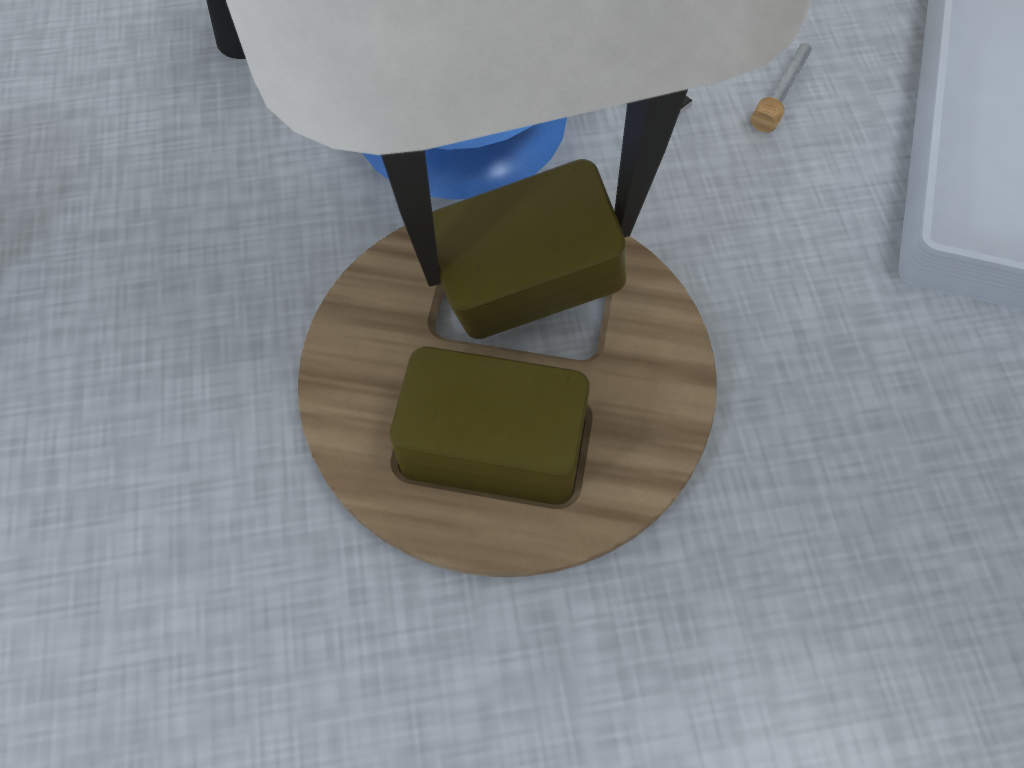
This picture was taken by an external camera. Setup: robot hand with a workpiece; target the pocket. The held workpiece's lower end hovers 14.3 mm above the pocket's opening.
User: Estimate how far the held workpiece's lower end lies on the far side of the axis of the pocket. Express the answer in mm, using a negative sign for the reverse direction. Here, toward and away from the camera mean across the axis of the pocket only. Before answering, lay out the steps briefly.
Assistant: Bottom at (533, 270), pocket at (521, 302)
Gap along the axis ≈ 14.3 mm
Pushed straight in, it lands at (533, 295)
Its miss has a component of 6.9 px away from the camera
Scale that way ≈ 2.65 px/mm
Offset = 6.9 / 2.65 = 2.6 mm
=> +2.6
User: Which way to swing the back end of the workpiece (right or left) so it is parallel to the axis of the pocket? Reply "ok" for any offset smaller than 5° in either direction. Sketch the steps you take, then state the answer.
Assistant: Bottom at (533, 270)
20 mm back along its center line: (525, 243)
If it were straight, that would be at (535, 230)
The difference has a component of 8.9 px left
At about 3.49 px/mm, that's 8.9 / 3.49 = 2.6 mm
Its back end leans asin(2.6 / 20) = 7° that way, so its bottom points right
=> right
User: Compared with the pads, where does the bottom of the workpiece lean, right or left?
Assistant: right
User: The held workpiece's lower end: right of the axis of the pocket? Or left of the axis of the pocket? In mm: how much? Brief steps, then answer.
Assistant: Bottom at (533, 270), pocket at (521, 302)
Gap along the axis ≈ 14.3 mm
Pushed straight in, it lands at (533, 295)
Its miss has a component of 11.2 px right
Scale that way ≈ 3.12 px/mm
Offset = 11.2 / 3.12 = 3.6 mm
=> right, 3.6 mm
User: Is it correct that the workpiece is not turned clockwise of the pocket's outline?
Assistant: Yes
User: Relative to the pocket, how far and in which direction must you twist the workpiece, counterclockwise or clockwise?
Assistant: Twist it 27° clockwise.
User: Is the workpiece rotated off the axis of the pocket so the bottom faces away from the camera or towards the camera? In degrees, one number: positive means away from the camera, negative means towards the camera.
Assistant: +12
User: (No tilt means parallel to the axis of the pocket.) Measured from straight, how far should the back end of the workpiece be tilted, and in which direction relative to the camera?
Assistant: 12°, away from the camera
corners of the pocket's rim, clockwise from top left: (452, 248), (609, 272), (595, 359), (430, 333)
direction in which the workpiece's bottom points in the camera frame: [0.13, 0.26, 0.96]
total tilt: 14°
